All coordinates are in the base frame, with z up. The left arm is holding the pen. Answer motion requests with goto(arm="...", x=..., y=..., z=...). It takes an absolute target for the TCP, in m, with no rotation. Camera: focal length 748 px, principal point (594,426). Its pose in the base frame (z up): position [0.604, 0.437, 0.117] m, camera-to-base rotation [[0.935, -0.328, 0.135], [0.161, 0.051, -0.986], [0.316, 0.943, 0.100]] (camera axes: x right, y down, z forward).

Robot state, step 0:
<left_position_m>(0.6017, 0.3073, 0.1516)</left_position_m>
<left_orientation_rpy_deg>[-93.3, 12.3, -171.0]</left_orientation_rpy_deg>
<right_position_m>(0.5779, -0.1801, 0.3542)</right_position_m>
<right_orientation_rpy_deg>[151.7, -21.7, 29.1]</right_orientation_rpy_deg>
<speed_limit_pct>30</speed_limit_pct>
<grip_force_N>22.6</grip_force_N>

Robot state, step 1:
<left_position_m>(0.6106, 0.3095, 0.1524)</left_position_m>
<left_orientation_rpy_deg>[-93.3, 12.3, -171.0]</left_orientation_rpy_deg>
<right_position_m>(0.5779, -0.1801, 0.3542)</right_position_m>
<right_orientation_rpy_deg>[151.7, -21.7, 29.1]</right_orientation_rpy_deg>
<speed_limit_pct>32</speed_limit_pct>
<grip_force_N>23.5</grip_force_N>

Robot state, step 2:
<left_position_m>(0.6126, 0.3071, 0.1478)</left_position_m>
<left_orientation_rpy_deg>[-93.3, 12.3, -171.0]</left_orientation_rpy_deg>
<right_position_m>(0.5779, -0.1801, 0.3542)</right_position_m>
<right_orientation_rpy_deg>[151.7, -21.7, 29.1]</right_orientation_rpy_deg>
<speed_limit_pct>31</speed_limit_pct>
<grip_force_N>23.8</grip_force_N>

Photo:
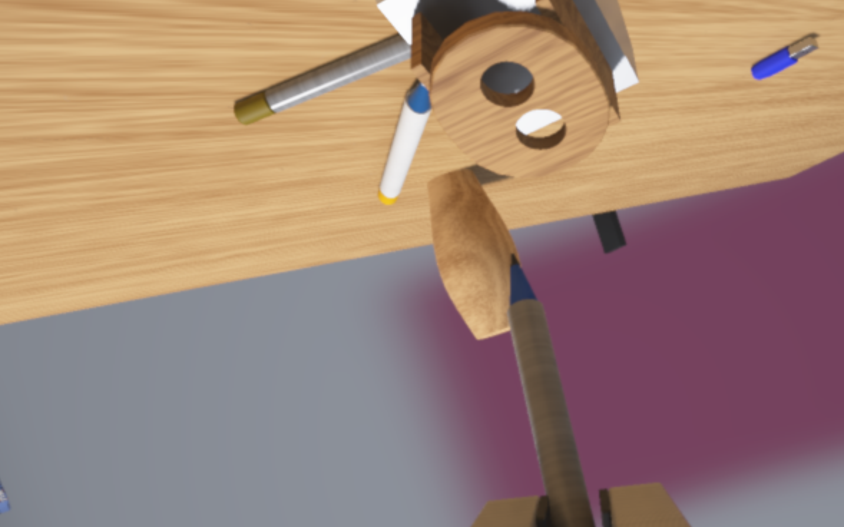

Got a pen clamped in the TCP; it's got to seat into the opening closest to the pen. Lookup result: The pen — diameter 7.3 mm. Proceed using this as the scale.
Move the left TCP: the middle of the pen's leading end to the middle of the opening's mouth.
goto(arm="left", x=0.6267, y=0.2837, z=0.1071)
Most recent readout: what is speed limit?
31%
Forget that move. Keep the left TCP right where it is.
goto(arm="left", x=0.6126, y=0.3071, z=0.1478)
